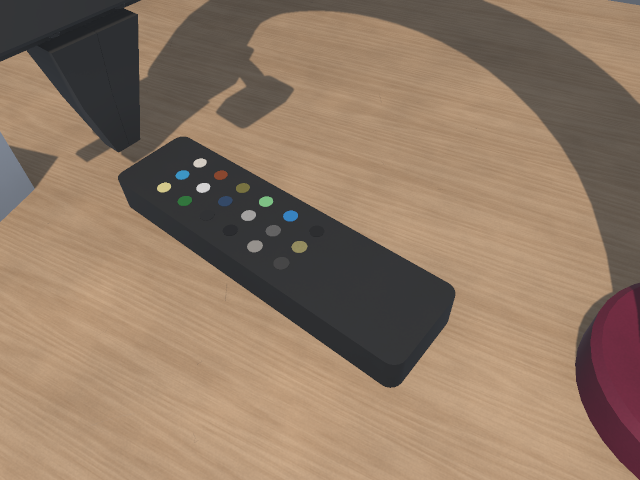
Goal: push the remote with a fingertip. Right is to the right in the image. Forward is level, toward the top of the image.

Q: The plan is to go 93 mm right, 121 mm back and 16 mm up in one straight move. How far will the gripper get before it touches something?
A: About 21 mm
